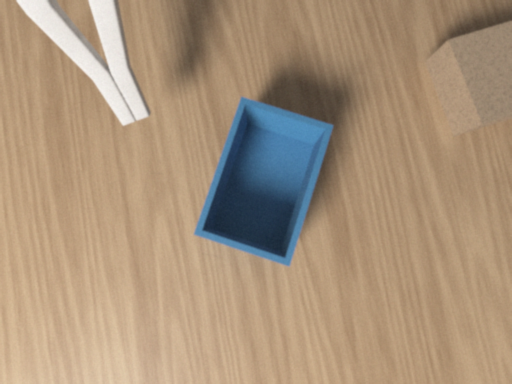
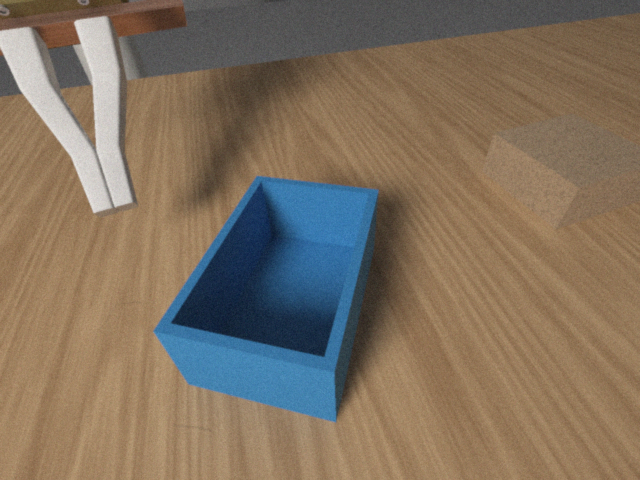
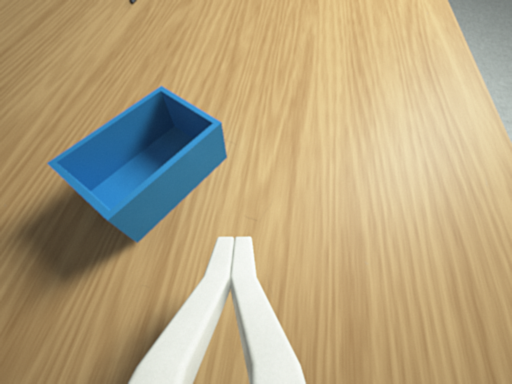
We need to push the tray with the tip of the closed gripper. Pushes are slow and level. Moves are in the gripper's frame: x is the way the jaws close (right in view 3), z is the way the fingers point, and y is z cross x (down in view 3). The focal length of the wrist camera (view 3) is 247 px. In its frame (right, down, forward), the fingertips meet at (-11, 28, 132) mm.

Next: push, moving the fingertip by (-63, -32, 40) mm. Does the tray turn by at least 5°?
Yes

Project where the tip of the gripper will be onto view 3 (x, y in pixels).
(136, 167)
